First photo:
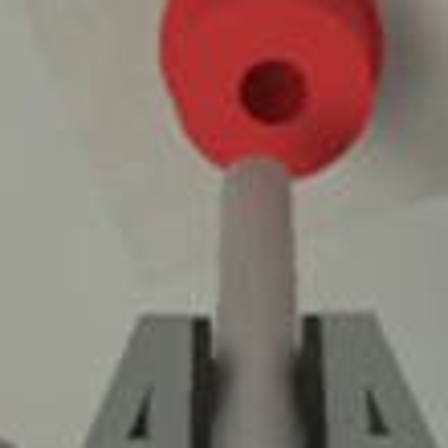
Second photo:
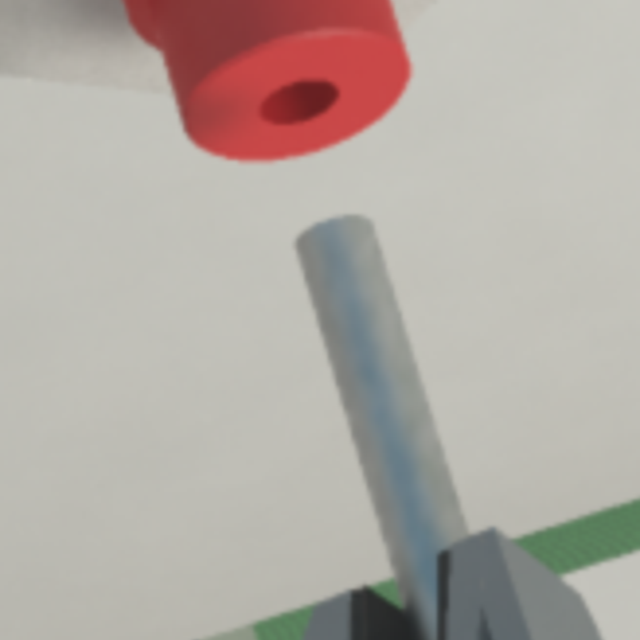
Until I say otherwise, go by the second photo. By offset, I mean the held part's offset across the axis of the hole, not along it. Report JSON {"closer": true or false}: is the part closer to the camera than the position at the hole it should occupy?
{"closer": true}
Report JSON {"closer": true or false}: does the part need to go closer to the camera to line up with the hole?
{"closer": false}
